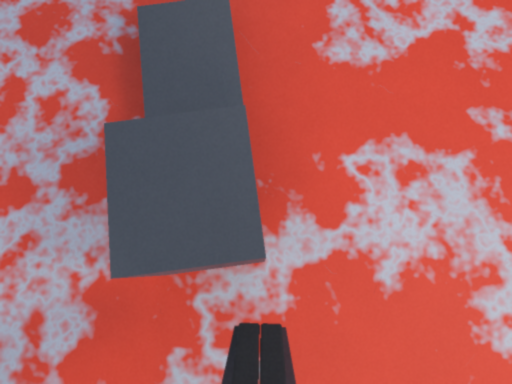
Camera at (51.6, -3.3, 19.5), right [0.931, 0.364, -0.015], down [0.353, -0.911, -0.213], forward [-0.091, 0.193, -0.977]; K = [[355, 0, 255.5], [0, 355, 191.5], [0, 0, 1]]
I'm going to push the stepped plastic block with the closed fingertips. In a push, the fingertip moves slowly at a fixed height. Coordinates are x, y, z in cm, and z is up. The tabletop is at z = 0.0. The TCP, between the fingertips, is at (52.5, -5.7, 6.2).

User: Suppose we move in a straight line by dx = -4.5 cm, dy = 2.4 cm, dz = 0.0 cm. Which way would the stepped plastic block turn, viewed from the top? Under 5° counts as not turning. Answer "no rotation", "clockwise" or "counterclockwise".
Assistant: clockwise

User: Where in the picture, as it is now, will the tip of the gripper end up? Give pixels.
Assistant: (170, 232)

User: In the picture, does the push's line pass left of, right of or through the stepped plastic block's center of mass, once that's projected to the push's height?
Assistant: Left of it

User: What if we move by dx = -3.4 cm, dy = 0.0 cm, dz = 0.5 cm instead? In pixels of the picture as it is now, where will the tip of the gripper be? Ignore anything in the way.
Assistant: (167, 307)

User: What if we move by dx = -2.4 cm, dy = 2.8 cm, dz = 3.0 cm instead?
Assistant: (215, 235)

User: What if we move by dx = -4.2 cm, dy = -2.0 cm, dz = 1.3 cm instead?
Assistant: (111, 361)

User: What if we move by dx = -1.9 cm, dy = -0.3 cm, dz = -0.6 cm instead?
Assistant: (208, 327)

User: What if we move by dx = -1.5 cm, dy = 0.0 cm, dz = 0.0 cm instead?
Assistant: (220, 326)

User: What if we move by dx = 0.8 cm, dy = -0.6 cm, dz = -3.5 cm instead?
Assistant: (271, 348)
